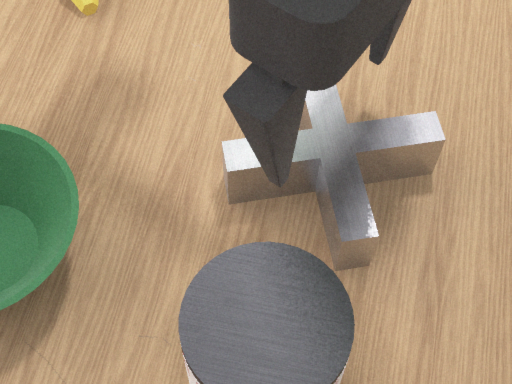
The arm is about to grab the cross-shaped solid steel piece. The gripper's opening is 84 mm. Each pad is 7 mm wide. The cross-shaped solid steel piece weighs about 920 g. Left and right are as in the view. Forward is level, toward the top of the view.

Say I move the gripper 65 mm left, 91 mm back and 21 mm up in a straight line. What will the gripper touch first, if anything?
Nothing
